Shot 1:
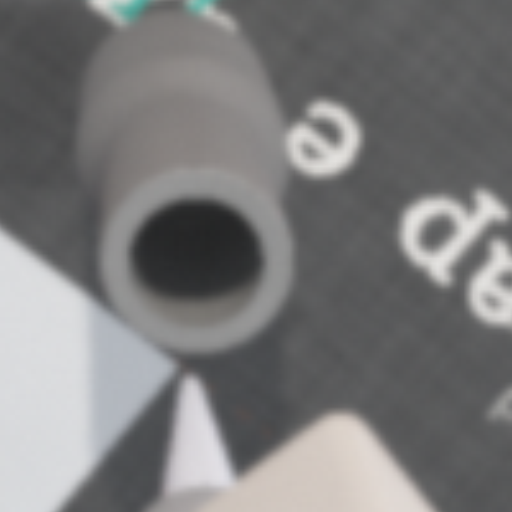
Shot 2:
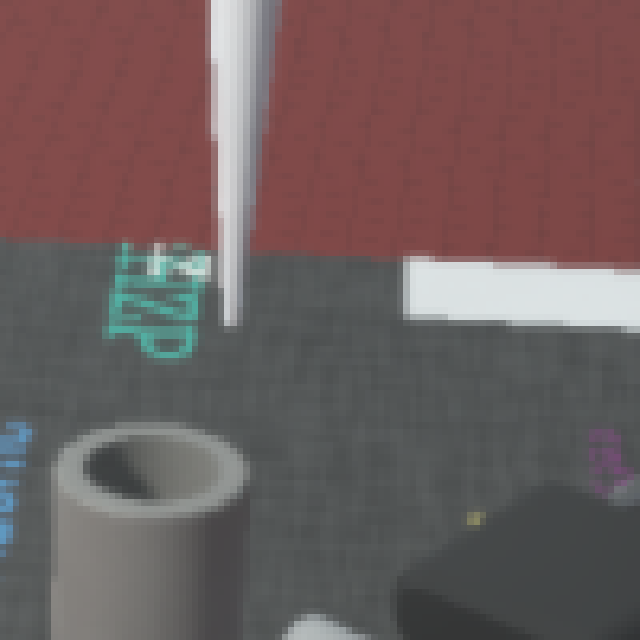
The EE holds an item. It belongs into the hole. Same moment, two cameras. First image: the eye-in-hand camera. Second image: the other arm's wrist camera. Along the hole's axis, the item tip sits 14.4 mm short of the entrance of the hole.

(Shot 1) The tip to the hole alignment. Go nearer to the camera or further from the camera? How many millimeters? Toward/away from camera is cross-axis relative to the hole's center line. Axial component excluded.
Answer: nearer, 8.2 mm
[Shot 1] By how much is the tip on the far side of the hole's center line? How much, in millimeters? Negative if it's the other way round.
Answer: 8.2
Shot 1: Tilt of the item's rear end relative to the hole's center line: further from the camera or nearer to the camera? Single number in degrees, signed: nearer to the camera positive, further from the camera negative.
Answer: 0
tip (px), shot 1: (190, 385)
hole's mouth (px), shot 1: (196, 262)
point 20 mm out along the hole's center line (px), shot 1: (203, 317)
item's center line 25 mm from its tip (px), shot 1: (198, 475)
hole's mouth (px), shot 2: (152, 468)
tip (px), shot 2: (231, 321)
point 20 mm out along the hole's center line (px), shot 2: (158, 286)
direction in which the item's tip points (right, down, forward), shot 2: [0.00, 0.90, 0.43]
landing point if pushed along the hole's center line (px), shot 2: (226, 451)
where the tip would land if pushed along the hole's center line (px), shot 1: (186, 342)
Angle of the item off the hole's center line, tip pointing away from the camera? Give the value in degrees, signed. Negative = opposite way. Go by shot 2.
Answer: 0
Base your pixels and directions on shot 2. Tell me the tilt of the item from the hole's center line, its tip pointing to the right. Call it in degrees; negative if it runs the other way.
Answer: 0
